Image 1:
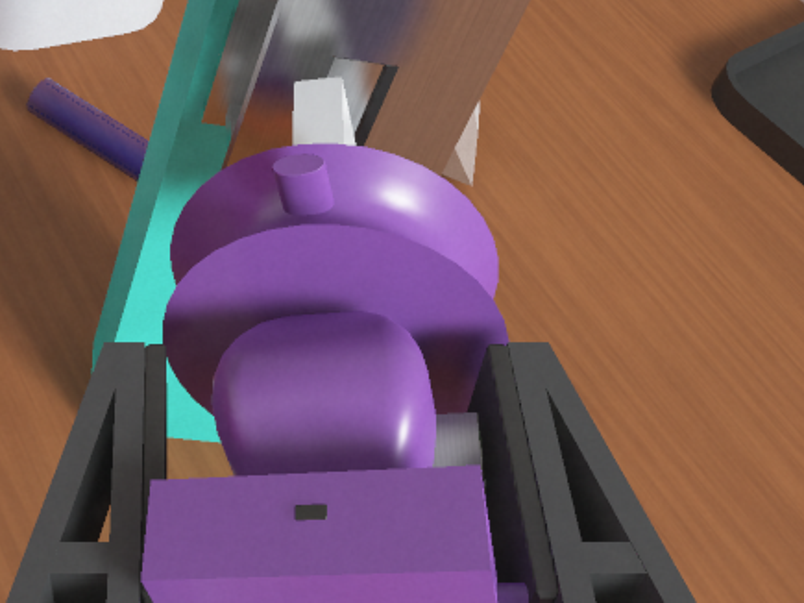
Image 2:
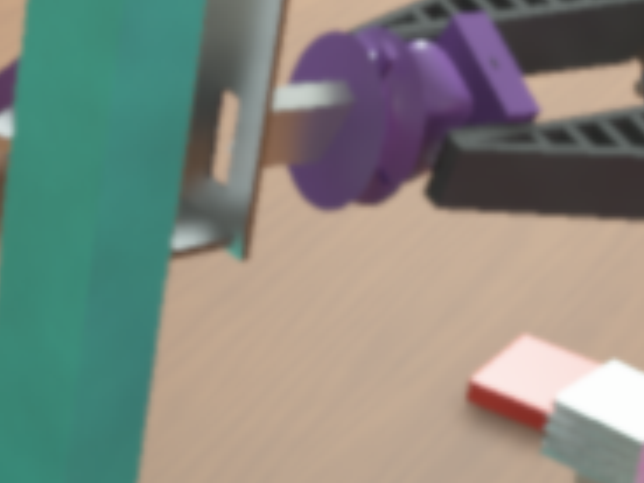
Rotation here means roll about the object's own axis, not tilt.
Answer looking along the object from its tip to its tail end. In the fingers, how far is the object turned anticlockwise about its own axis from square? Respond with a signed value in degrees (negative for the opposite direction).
-13
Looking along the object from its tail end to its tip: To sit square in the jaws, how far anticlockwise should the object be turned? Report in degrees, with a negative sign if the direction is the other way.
-13
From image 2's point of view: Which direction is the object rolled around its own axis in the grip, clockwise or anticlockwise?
clockwise
